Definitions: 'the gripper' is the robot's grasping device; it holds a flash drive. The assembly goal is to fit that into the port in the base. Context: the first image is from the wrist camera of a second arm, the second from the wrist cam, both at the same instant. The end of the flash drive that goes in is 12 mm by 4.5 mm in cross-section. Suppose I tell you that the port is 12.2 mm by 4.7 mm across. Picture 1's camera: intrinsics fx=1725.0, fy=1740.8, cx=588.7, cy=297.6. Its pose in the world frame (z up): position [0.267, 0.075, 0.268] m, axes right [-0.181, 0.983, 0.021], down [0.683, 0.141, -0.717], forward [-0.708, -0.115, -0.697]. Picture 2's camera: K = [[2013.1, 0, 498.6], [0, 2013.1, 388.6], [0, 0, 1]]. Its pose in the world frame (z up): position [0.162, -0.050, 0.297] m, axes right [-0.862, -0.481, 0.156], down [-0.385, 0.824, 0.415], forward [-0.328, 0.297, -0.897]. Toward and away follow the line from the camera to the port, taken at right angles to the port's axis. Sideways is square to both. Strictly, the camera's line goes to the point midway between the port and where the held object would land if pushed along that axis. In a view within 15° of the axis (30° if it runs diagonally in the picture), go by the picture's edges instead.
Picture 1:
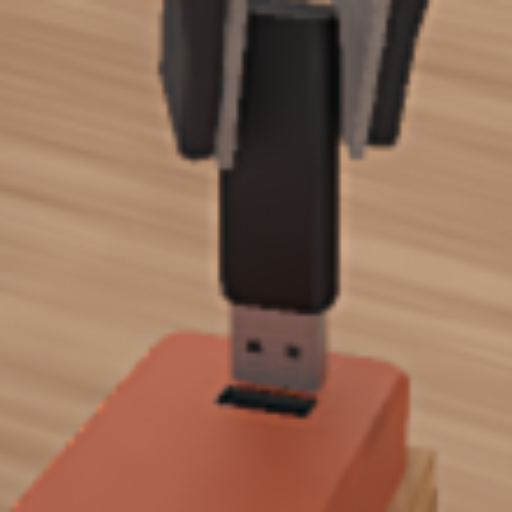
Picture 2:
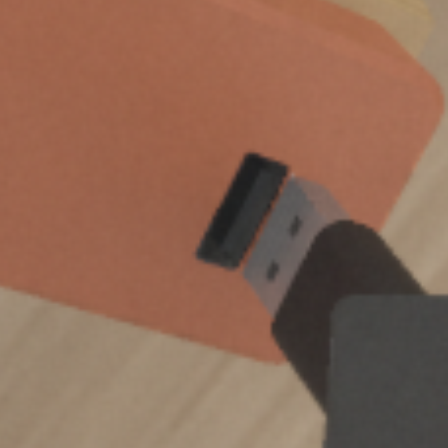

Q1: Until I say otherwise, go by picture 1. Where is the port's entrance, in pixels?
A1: (265, 401)
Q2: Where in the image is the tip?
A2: (279, 380)
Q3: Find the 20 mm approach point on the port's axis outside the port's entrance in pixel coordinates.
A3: (265, 261)
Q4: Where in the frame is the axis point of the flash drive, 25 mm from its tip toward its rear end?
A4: (279, 205)
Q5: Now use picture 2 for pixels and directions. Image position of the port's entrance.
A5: (241, 212)
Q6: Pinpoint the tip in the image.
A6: (283, 229)
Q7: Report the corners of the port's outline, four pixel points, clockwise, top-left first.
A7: (248, 153), (287, 167), (234, 268), (195, 256)
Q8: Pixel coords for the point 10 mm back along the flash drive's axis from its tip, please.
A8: (317, 275)
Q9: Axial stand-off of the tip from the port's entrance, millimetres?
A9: 1 mm
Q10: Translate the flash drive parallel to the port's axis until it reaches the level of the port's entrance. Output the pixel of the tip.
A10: (281, 227)
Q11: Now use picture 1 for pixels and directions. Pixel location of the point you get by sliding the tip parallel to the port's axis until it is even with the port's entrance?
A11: (279, 383)
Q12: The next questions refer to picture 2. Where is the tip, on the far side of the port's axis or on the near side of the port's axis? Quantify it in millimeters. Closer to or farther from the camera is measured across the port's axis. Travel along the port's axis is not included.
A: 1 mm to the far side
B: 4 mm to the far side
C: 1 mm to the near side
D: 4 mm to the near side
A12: B
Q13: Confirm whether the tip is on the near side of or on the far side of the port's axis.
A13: Far side
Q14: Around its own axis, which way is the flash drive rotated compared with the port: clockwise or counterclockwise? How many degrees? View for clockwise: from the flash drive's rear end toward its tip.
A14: 1° counterclockwise
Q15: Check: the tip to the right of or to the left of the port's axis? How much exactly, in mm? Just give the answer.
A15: 2 mm right
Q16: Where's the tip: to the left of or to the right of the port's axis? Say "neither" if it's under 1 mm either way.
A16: Right
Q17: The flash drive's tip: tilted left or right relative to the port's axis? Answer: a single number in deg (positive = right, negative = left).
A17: 0
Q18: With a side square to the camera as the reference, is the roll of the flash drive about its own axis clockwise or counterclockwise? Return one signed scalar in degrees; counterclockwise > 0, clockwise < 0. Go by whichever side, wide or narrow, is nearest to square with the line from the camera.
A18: 31
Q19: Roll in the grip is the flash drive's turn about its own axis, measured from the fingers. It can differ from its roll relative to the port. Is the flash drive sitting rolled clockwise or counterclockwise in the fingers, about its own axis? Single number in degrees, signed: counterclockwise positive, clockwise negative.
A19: -30
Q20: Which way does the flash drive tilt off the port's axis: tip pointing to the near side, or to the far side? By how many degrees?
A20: 0°
